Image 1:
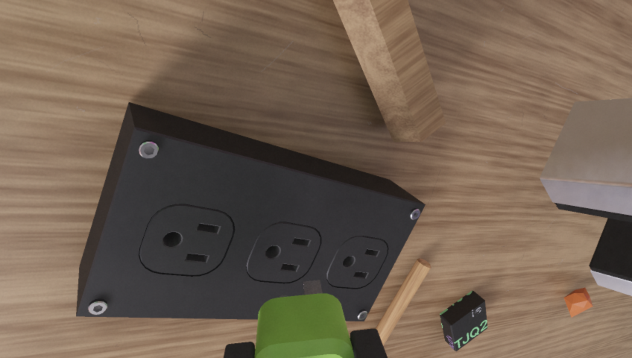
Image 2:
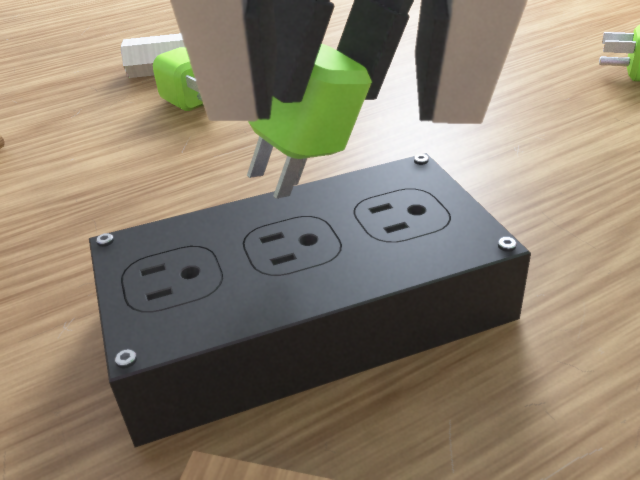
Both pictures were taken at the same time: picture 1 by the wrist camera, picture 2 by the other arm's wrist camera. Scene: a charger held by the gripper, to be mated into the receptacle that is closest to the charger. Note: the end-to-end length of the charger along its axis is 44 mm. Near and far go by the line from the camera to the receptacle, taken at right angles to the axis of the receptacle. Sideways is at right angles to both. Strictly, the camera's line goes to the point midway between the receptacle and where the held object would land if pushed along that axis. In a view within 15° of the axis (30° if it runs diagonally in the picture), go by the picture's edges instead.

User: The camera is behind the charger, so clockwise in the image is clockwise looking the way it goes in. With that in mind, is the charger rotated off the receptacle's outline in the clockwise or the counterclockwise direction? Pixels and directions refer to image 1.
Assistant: It's rotated off in the counterclockwise direction.

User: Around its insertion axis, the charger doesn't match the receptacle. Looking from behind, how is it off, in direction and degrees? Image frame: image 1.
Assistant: Counter-clockwise by 26°

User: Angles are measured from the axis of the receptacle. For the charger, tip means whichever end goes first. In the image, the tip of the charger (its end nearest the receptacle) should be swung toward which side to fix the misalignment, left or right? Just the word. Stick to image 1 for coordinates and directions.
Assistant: left

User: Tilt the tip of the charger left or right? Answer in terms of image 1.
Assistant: Left

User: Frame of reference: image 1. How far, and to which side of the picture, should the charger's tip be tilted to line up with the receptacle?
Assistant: 14° to the left

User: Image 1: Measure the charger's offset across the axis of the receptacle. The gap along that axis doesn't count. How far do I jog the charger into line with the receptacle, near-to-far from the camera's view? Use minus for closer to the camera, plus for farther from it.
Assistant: -4.6 mm

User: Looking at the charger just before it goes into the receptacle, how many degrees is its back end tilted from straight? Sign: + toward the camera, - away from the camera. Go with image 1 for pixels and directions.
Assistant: +19°

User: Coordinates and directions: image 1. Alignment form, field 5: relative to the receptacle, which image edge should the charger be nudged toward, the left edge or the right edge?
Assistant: Right edge
